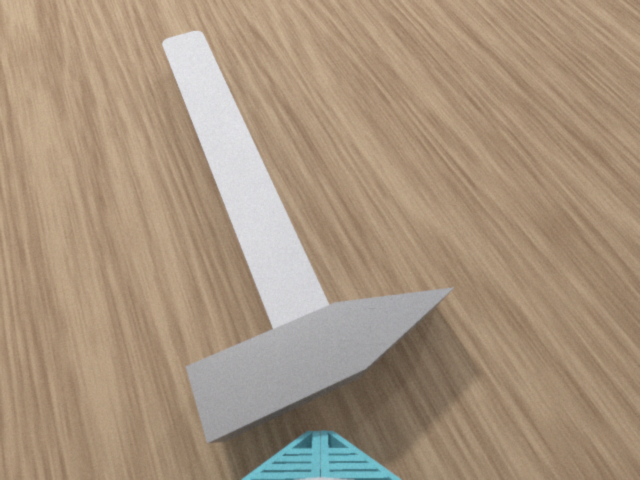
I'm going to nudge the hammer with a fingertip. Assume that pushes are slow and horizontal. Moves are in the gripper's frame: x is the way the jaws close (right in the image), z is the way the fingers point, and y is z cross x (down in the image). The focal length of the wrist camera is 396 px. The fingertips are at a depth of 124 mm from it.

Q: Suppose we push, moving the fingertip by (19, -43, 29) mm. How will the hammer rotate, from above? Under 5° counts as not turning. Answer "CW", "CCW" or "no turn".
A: CCW
